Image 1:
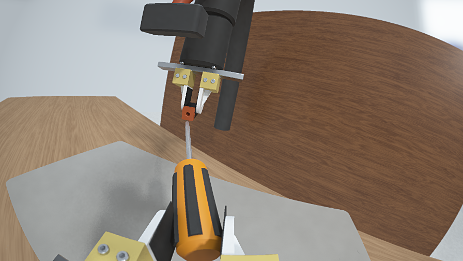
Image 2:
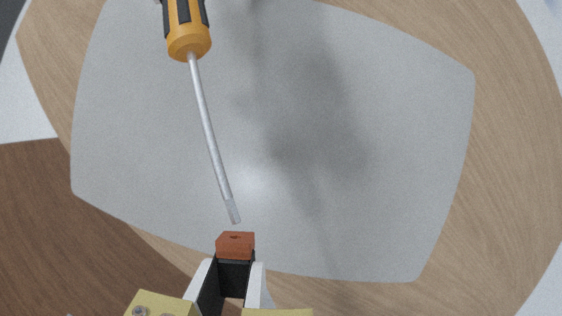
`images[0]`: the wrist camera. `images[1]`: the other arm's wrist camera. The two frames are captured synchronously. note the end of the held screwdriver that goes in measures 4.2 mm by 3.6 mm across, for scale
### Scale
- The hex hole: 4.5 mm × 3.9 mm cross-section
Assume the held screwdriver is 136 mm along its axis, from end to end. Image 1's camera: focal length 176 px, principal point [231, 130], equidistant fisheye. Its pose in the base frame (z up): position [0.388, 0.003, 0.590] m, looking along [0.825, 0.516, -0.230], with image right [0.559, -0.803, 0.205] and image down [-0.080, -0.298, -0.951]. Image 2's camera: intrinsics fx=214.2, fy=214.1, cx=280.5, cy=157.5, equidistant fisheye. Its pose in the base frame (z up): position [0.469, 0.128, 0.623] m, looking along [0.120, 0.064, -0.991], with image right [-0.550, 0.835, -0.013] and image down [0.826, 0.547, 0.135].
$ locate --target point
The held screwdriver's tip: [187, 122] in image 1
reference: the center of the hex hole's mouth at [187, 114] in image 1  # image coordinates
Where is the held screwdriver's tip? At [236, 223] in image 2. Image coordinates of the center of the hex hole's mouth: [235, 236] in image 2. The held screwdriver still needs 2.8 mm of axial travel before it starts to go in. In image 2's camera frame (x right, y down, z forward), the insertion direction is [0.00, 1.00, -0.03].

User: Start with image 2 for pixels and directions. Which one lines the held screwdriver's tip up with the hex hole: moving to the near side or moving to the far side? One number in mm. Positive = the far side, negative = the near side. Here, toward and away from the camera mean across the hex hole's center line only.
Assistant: -8
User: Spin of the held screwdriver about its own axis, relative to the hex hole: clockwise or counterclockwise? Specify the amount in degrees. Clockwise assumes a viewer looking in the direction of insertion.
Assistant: Unclear from this view: somewhere between 29° clockwise and 15° counterclockwise. A closer look or another angle would help.
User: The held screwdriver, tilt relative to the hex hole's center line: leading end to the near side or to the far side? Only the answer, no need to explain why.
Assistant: near side
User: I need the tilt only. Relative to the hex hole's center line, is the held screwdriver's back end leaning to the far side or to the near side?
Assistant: far side
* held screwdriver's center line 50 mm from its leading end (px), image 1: [188, 148]
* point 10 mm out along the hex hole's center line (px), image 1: [184, 117]
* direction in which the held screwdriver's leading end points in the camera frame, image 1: [-0.25, -0.43, 0.87]
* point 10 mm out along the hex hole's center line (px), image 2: [234, 209]
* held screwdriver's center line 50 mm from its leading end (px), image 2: [201, 103]
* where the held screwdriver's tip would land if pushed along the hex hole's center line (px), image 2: [237, 229]
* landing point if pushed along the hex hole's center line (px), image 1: [188, 121]
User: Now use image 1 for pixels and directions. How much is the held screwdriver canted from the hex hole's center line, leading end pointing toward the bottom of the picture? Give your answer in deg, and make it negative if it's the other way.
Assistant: -4
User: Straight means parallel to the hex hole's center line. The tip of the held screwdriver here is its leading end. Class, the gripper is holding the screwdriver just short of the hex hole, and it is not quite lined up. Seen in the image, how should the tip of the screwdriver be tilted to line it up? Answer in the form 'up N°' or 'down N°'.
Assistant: down 4°
